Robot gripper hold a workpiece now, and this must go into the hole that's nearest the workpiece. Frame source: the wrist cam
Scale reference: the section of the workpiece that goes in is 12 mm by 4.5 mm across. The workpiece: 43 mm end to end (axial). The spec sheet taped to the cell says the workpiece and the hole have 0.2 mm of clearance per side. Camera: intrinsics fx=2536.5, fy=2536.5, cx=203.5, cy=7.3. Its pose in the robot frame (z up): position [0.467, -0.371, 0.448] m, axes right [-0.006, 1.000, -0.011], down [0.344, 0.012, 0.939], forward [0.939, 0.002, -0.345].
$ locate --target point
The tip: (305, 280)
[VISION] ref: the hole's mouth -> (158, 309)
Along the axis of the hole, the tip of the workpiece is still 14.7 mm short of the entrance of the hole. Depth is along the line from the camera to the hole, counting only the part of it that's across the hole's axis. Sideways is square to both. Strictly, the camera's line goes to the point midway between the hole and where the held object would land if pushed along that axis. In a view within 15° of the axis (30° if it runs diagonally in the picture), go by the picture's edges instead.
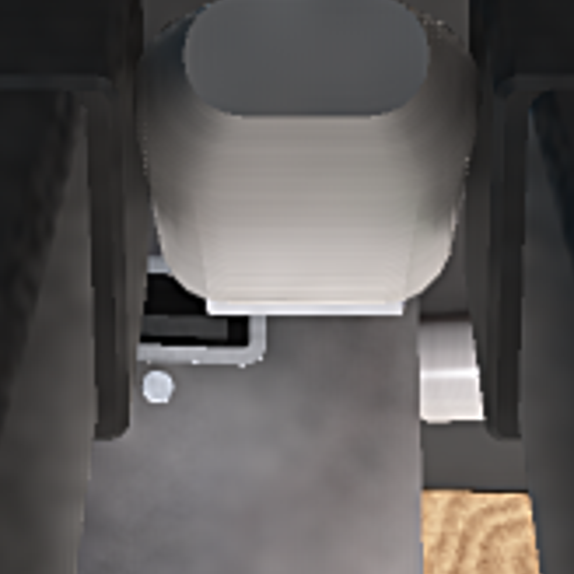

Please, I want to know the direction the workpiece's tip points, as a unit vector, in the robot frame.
[1.00, 0.04, -0.01]
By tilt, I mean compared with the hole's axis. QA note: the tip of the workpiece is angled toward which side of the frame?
Right
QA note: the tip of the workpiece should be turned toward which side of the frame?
Left
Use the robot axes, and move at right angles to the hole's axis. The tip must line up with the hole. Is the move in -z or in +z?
-z
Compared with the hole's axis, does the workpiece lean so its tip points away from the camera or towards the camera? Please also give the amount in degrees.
Away, 5 deg
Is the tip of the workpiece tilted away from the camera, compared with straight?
Yes
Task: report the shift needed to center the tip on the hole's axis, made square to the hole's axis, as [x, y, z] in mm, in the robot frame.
[-0.9, -7.4, -1.3]
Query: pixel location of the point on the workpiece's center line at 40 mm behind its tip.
(306, 78)
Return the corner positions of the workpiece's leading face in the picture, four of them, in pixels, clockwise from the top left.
(207, 244), (402, 244), (403, 316), (207, 316)
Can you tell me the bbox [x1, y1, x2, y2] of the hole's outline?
[64, 269, 250, 349]
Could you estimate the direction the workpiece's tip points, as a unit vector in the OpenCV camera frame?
[0.04, 0.34, 0.94]
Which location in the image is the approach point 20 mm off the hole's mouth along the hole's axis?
(195, 232)
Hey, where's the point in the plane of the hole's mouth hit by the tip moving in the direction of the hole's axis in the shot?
(268, 333)
